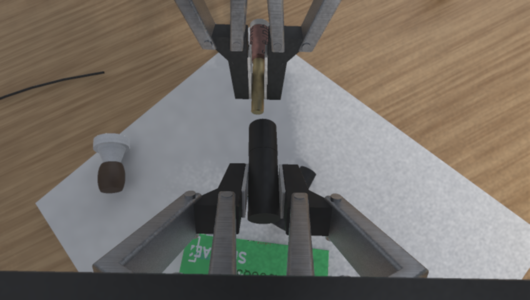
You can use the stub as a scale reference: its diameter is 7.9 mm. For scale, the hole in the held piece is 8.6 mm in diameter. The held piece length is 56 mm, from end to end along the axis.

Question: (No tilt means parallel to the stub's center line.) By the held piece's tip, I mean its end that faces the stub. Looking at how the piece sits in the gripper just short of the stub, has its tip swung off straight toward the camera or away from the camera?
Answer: Its tip has swung 19.3° away from the camera.

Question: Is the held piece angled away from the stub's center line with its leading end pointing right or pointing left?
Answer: left

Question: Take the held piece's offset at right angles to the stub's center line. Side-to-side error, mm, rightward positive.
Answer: 3.5 mm

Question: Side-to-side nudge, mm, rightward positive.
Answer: -3.5 mm

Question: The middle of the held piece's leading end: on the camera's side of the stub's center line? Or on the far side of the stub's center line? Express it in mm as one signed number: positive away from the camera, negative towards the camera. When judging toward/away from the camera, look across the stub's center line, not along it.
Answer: -2.4
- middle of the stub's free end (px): (257, 112)
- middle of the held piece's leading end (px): (262, 127)
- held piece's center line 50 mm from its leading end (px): (263, 206)
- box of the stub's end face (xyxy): [252, 110, 262, 114]
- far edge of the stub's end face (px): (257, 114)
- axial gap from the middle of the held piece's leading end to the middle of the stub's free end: 10.0 mm
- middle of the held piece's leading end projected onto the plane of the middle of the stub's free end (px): (263, 111)
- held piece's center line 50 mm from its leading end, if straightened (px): (260, 212)
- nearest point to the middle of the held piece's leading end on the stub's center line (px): (256, 128)
